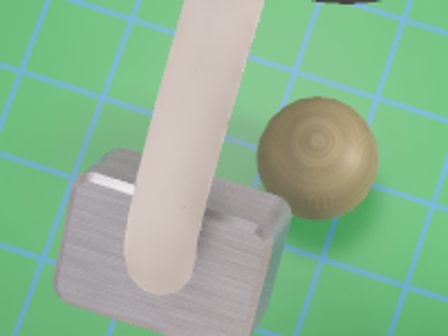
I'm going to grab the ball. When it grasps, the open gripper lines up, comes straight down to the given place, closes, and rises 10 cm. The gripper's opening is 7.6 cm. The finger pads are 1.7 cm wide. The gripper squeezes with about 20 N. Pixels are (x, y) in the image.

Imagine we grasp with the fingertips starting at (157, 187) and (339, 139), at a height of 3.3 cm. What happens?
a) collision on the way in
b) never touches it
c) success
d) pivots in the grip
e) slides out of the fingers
a
